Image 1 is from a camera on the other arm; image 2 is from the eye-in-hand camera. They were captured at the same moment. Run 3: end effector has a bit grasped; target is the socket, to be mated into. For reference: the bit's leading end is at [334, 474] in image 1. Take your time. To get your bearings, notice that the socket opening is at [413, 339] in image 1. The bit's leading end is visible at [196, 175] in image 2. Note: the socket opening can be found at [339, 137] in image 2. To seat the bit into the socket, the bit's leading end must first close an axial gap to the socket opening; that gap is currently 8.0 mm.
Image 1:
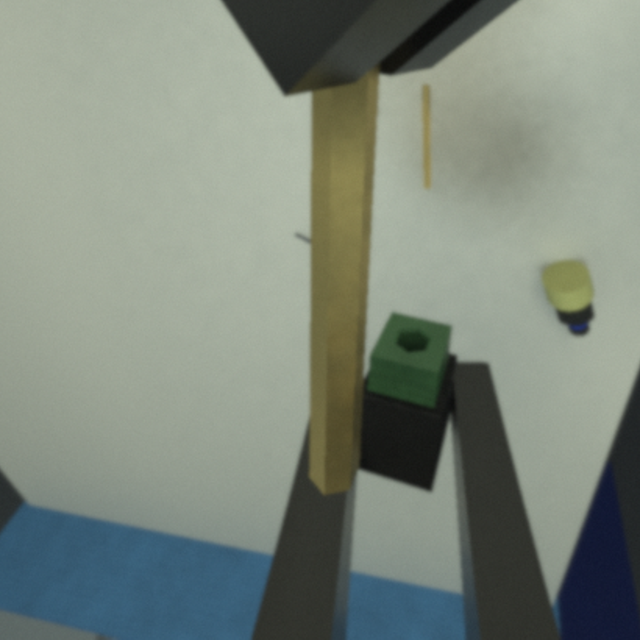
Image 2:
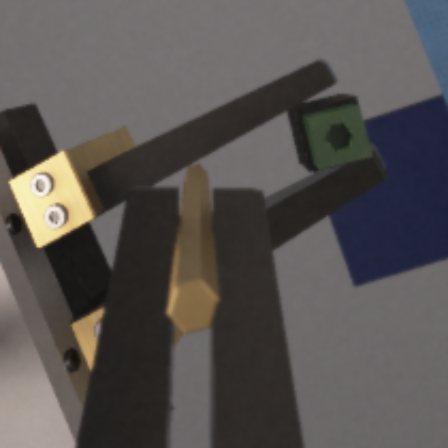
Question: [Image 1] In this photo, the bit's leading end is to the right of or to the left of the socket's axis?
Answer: Left
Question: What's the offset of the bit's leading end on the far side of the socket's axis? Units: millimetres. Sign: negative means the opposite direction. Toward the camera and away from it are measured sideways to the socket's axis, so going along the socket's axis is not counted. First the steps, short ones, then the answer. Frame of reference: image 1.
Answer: Image 1: tip at [334, 474], socket at [413, 339]
Image 2: tip at [196, 175], socket at [339, 137]
Let g be the gap along the axis, d the offset away from image 1's camera, and s the offset to the right in image 1
s ≈ -9.0 mm
In image 1 it looks -14.0 mm out along the axis: 0.78 g + 0.62 d + 0.04 s = -14.0
In image 2 it looks 20.4 mm across the axis (down is positive): -0.81 d + 0.59 s = 20.4
Solving: g = 7.7 mm, d = -31.7 mm
Answer: -31.7
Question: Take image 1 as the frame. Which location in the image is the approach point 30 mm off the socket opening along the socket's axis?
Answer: [428, 176]
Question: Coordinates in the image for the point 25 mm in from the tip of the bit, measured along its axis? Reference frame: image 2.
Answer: [195, 198]
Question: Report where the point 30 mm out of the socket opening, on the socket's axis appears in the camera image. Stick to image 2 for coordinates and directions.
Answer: [374, 154]
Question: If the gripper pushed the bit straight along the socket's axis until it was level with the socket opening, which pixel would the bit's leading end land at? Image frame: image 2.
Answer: [196, 169]
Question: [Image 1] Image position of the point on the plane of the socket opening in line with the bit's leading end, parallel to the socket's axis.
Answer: [332, 527]
